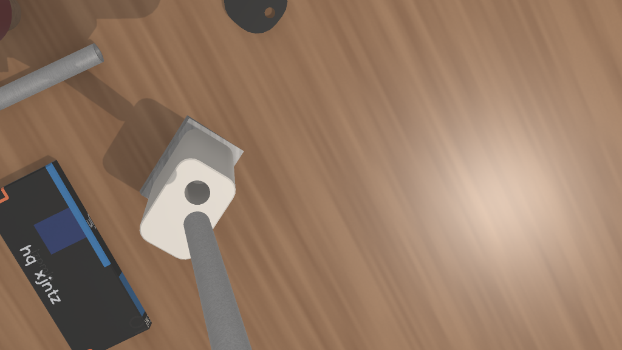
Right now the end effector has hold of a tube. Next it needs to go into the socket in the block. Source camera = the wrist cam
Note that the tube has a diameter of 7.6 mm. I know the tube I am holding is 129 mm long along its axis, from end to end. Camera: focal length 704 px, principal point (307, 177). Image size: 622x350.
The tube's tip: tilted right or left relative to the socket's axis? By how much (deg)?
8° left
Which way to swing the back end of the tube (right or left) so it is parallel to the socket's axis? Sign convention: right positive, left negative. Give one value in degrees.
-8
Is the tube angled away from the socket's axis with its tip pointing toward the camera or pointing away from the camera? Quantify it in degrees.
1° toward
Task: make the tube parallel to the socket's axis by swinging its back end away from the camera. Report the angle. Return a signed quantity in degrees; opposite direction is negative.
-1
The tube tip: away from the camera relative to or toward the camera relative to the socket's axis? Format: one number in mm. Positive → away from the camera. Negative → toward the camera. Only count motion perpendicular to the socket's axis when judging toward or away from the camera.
-0.2
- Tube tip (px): (196, 223)
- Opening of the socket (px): (197, 192)
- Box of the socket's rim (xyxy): [184, 180, 210, 204]
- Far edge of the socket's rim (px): (196, 204)
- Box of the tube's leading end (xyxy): [183, 211, 210, 236]
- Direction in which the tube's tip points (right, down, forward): [-0.24, -0.30, 0.92]
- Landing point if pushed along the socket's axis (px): (199, 192)
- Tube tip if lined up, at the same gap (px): (194, 224)
